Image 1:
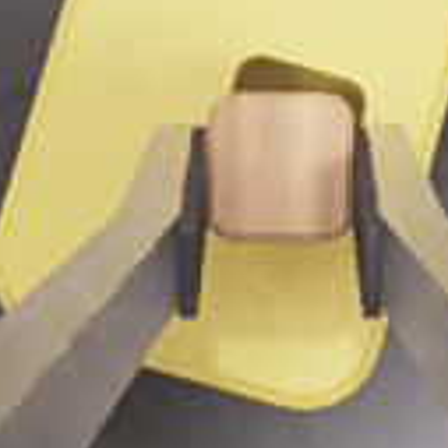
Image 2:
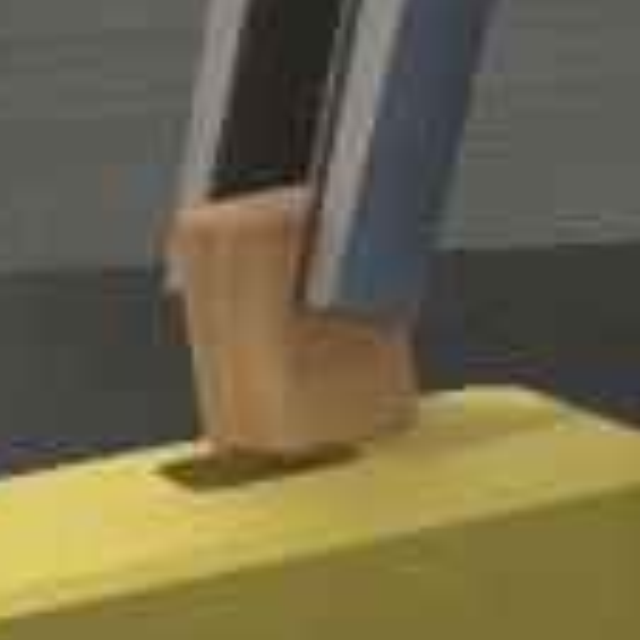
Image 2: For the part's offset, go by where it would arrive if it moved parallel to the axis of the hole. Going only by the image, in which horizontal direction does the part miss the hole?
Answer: Rightward
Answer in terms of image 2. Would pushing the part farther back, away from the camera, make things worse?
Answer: Yes
